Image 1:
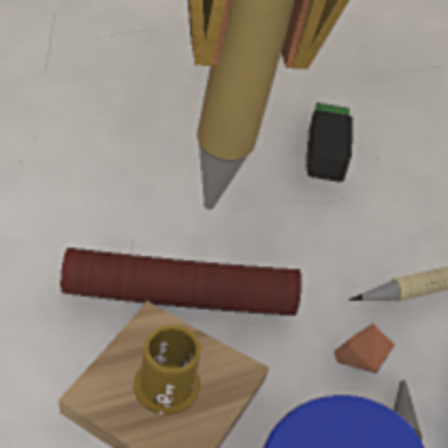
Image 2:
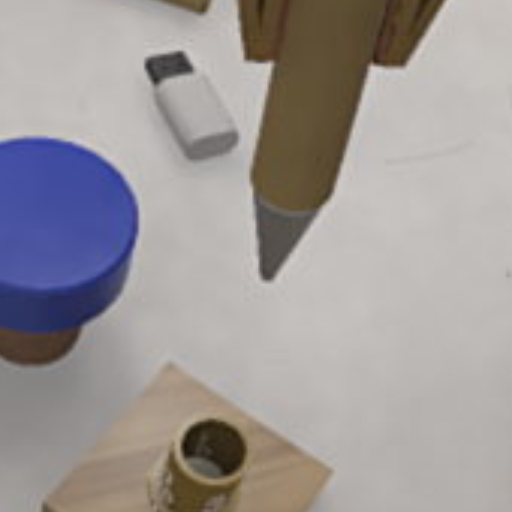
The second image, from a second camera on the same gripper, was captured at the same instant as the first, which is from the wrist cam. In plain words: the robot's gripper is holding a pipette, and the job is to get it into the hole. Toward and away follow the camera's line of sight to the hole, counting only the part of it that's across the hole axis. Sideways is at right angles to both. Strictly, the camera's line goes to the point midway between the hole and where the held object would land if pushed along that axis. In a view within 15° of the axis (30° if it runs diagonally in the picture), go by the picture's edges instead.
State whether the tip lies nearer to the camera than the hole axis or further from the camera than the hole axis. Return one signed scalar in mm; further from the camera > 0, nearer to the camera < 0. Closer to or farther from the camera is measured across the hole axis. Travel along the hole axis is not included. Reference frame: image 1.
-0.5
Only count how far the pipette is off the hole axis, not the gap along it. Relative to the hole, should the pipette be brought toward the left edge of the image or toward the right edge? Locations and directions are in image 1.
It should be brought toward the left edge.
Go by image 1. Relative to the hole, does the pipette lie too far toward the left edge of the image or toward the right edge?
It lies too far toward the right edge.
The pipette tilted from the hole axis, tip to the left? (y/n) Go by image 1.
yes
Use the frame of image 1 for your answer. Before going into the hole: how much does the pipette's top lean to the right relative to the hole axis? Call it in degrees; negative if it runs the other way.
4
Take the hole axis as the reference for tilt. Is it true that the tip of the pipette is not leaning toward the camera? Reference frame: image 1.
Yes
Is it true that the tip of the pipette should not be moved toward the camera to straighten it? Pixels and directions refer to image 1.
No
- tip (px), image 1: [209, 206]
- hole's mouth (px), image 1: [172, 348]
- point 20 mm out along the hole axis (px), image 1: [178, 306]
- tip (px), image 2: [267, 276]
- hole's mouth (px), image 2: [213, 448]
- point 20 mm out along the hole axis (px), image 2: [235, 402]
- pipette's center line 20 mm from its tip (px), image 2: [292, 180]
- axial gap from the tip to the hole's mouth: 57.6 mm
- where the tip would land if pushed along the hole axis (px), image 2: [196, 442]
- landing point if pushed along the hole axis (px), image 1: [185, 351]
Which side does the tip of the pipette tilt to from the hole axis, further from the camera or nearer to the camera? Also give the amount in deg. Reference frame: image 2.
nearer, 2°
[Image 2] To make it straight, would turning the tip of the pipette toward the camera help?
No
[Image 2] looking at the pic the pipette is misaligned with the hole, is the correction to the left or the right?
to the right
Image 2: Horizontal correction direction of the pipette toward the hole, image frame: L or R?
R
